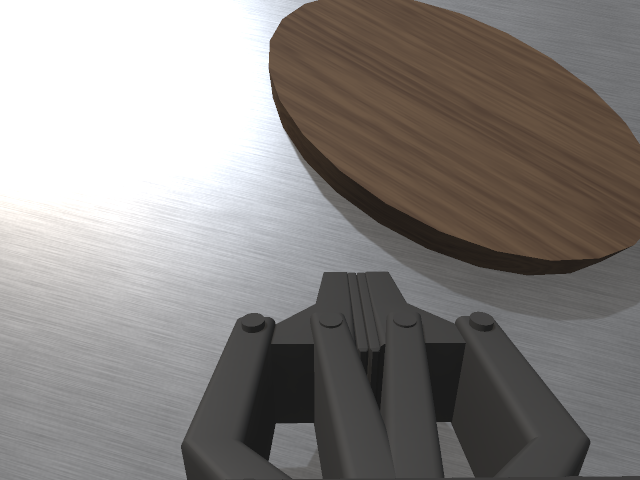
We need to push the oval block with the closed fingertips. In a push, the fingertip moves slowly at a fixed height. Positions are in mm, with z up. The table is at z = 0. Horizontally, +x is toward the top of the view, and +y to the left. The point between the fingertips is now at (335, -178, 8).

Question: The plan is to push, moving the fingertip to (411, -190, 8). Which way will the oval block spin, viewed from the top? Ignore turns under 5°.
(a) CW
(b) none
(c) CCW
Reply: a

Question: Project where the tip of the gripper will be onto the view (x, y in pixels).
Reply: (388, 70)
